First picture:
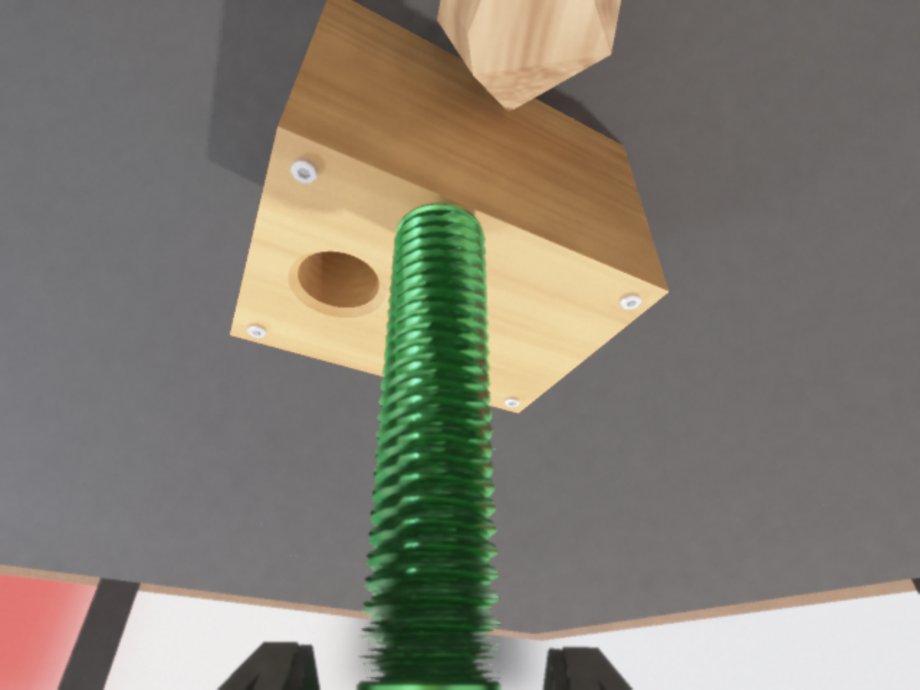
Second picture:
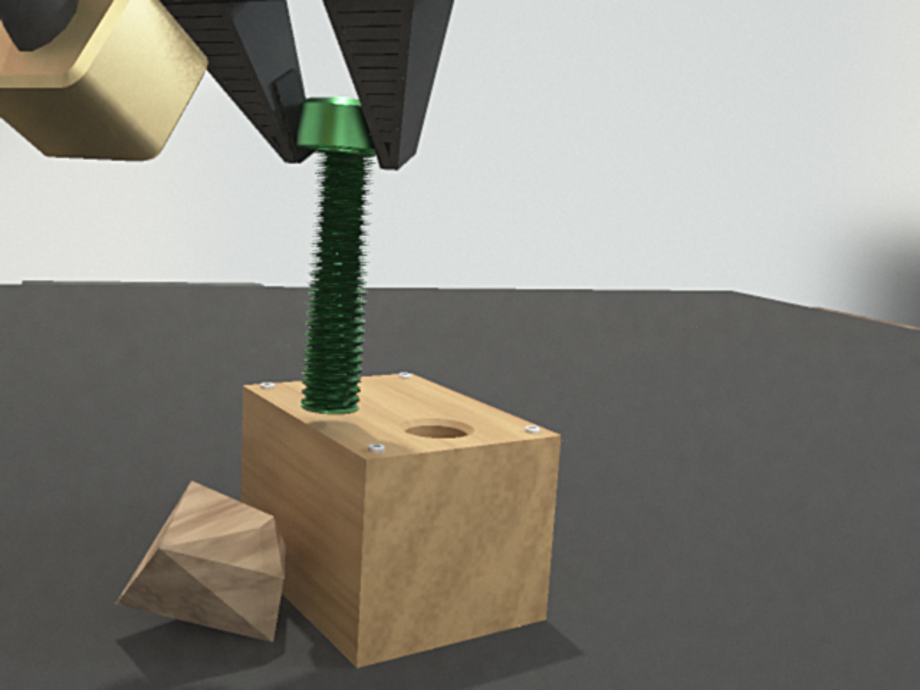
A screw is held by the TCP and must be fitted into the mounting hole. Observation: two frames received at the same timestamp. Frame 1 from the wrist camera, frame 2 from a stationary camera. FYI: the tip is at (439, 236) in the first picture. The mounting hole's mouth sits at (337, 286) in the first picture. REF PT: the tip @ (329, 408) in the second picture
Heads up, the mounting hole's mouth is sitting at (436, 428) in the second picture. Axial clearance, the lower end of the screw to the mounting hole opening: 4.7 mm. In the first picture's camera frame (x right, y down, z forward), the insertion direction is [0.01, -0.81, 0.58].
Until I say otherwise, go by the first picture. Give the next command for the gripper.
Tilt the screw's back end 3° towards the camera, pivoting on its tip. Shift the screw 17.8 mm left and 22.3 mm away from the camera. Then slide it straight in.
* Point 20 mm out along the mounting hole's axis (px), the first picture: (322, 365)
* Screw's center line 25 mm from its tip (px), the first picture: (437, 356)
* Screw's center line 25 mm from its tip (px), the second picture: (335, 314)
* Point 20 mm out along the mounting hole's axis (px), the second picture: (441, 354)
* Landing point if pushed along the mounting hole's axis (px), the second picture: (329, 426)
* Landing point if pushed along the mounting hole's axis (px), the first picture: (440, 218)
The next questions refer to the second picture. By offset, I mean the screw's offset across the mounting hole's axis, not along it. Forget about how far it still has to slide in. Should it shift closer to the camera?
No
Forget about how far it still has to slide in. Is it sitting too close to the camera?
Yes
